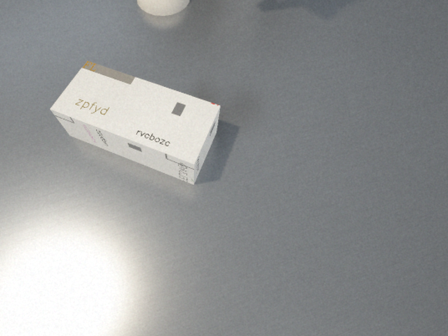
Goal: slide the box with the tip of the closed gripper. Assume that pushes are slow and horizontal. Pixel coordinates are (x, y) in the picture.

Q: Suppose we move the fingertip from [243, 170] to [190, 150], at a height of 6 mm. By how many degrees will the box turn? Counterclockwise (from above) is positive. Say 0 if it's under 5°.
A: 0
